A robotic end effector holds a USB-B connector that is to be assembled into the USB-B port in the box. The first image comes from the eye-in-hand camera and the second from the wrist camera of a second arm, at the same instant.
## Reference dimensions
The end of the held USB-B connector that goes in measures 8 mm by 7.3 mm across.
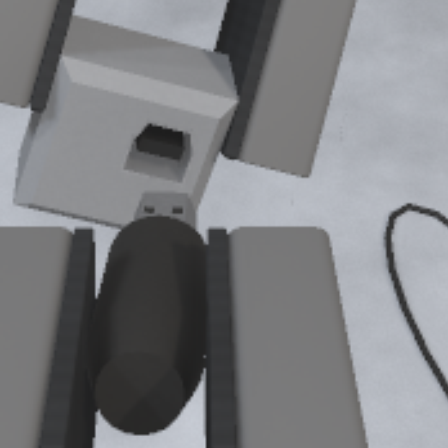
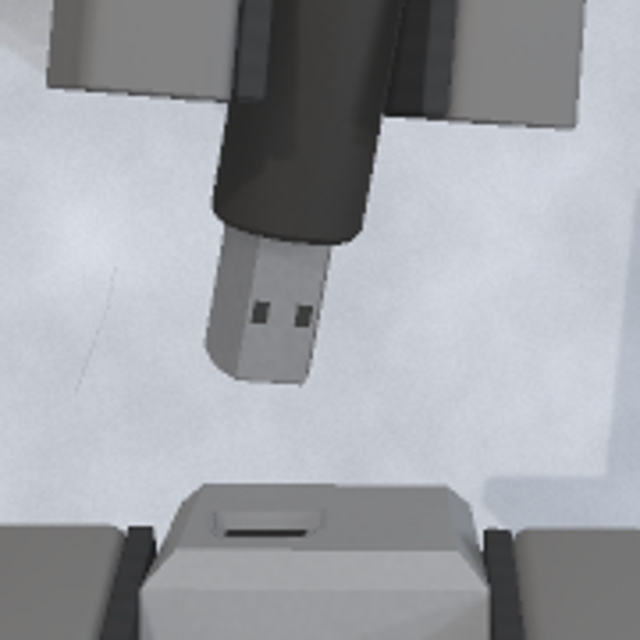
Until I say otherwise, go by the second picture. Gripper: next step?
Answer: Swing the USB-B connector's tail end 9 degrees to the left and 8 degrees away from the viewer, pivoting on its tip. Twist it 18 degrees clockwise, as seen from its tail end. Shift the USB-B connector 1 mm to the right and 2 mm toward the viewer. Then guide it straight in.
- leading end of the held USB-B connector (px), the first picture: x=166, y=218
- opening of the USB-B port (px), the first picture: x=160, y=152
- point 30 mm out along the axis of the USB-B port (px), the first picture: x=173, y=295
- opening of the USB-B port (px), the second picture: x=265, y=523
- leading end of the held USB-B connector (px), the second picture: x=259, y=367
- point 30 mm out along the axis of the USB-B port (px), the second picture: x=270, y=144
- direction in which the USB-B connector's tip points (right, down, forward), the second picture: [-0.18, 0.98, 0.10]
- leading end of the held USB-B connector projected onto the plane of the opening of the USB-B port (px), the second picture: x=257, y=515
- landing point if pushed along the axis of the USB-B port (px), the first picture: x=161, y=167

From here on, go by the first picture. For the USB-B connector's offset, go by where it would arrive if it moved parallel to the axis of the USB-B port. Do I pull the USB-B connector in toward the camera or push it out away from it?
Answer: Pull it in toward the camera, 2 mm.

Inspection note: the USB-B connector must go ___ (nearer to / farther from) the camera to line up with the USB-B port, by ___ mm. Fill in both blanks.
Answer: Nearer to, 2 mm
